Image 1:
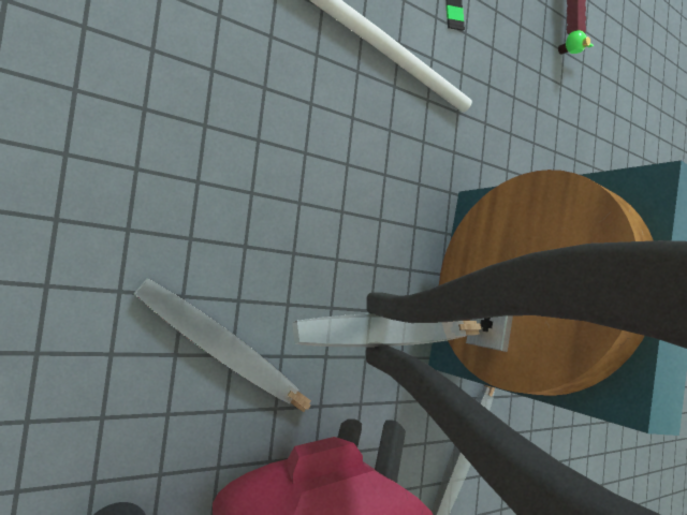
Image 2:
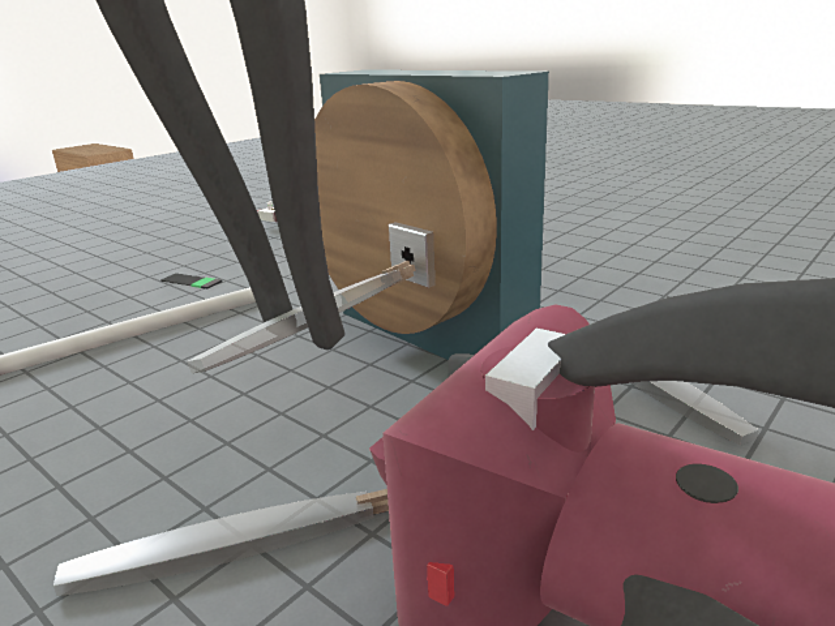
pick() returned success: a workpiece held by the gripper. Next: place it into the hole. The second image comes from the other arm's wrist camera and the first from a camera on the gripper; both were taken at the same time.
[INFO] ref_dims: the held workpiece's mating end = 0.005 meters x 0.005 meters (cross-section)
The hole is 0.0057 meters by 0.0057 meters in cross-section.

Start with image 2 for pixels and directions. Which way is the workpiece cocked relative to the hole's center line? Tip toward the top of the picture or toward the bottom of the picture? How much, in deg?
Up, 3°
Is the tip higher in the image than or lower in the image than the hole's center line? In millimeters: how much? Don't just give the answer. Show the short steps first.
Tip at (409,268), hole at (407,256)
Gap along the axis ≈ 1.5 mm
Pushed straight in, it lands at (412,267)
Its miss has a component of 12.5 px toward the bottom of the picture
Scale that way ≈ 3.24 px/mm
Offset = 12.5 / 3.24 = 3.9 mm
Answer: Lower, 3.9 mm
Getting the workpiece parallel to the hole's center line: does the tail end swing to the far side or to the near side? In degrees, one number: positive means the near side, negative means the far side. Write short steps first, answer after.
Tip at (409,268)
50 mm back along its center line: (285,325)
If it were straight, that would be at (267,319)
The difference has a component of 13.3 px to the near side
At about 1.76 px/mm, that's 13.3 / 1.76 = 7.6 mm
Its tail end leans asin(7.6 / 50) = 9° that way, so its tip points to the far side
Answer: -9
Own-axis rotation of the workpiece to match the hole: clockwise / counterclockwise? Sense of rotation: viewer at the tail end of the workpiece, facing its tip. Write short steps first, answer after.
Across its tip, its midline runs from (406,261) to (411,276)
Matched to the hole, that would run from (408,260) to (409,276)
So it's rolled about 22° counterclockwise
Answer: Clockwise
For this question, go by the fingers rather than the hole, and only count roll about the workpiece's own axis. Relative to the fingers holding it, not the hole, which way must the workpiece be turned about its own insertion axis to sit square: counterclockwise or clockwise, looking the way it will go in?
Clockwise
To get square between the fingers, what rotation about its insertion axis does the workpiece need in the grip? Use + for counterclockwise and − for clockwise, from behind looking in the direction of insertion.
-21°
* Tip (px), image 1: (475,328)
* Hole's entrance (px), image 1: (486,324)
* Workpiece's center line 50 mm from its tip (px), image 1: (369,330)
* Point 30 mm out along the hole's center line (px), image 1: (427,310)
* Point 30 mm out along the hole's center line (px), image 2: (328,282)
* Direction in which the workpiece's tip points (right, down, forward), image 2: [0.61, -0.33, 0.72]
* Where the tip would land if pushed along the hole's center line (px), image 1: (478,328)
